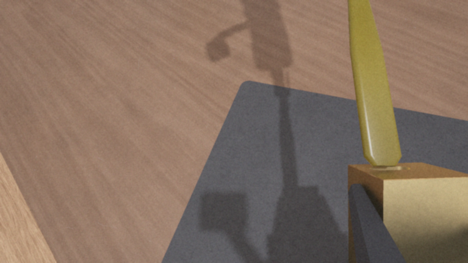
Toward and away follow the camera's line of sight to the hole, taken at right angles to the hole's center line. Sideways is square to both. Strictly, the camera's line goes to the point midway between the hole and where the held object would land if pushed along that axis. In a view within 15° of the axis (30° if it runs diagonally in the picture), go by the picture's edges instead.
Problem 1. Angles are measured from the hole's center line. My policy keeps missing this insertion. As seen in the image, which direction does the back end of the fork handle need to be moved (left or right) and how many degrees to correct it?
Right, 8 degrees
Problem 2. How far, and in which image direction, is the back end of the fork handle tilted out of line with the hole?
8° to the left
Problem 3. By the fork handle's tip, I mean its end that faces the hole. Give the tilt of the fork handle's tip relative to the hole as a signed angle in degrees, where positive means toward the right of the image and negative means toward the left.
+8°
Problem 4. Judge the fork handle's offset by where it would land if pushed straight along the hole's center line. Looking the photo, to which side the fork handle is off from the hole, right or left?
Left
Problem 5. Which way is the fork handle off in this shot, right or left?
It's off to the left.
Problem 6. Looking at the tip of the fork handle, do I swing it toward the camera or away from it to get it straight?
Away
